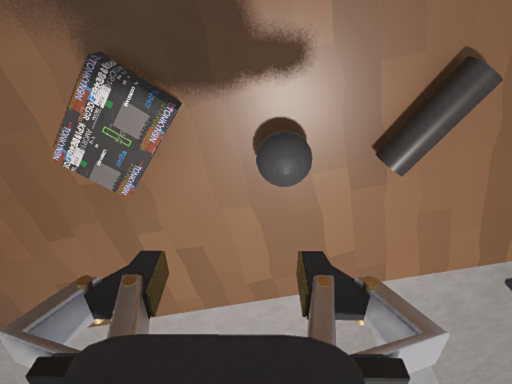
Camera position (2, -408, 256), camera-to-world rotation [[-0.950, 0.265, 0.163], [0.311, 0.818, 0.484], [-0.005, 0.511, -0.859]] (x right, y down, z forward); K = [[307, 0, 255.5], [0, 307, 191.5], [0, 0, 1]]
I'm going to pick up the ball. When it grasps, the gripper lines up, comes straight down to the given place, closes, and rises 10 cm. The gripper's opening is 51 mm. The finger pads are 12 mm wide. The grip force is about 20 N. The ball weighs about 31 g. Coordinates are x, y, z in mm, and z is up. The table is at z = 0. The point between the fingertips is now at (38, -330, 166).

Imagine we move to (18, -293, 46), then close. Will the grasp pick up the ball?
No

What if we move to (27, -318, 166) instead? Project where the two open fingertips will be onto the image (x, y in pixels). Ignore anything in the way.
(204, 276) and (330, 277)

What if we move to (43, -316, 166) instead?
(169, 287) and (292, 288)

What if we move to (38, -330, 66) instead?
(205, 156) and (280, 156)

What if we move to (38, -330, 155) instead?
(173, 244) and (294, 244)
